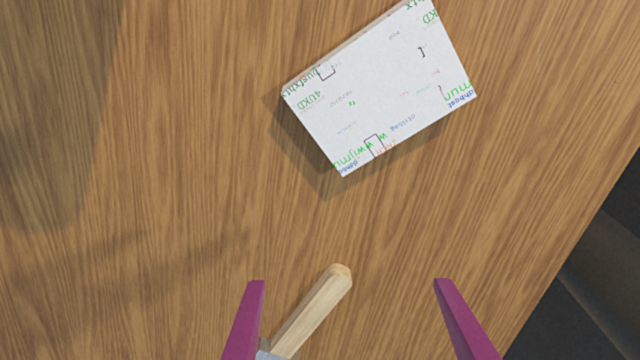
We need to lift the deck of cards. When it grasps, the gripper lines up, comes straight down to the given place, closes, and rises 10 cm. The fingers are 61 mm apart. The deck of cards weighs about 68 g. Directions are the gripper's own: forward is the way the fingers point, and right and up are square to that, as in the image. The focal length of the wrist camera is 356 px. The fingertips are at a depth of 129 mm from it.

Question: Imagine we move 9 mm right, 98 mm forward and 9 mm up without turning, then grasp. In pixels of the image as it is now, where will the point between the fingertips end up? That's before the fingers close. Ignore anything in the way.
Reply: (350, 149)

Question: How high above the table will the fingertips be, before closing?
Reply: 8 mm

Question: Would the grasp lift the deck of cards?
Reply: No

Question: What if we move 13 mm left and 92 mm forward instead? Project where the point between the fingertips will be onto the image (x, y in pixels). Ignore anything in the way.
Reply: (313, 168)

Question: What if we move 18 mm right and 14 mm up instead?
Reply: (403, 252)

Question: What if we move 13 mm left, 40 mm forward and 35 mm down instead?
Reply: (314, 276)

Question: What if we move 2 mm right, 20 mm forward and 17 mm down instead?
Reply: (349, 278)
